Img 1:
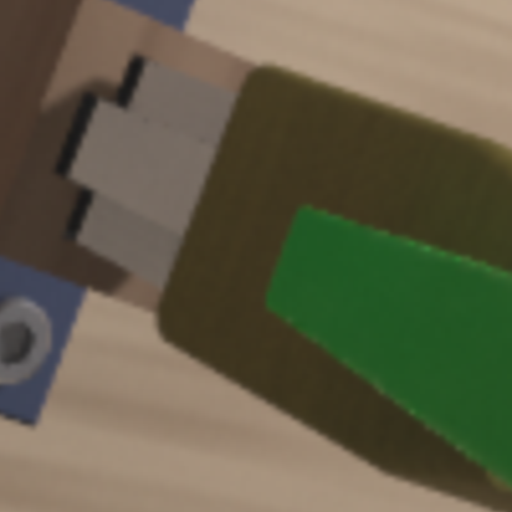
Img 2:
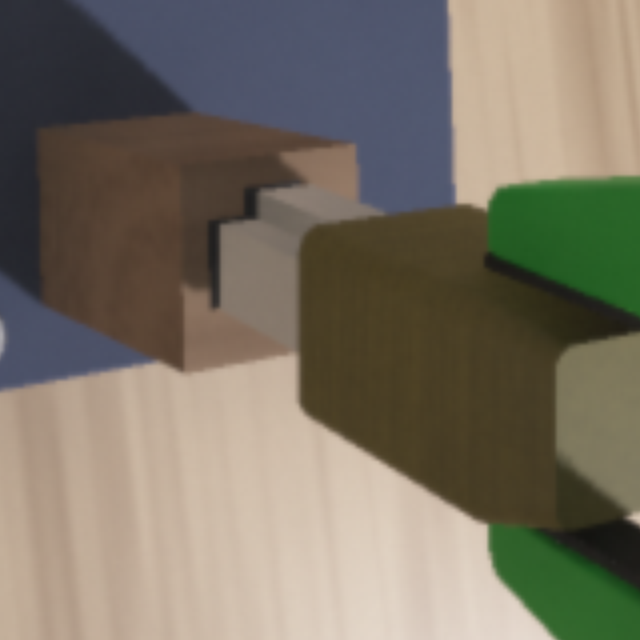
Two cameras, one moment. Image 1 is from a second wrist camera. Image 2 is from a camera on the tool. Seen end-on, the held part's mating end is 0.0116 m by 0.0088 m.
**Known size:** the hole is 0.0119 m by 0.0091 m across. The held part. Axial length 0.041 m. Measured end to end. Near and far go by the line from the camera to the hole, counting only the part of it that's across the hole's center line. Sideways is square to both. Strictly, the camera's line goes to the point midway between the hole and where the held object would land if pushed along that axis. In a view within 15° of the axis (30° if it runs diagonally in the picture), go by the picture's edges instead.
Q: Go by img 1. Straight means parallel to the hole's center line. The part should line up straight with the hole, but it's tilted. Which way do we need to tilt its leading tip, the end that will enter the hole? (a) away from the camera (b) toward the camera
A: a
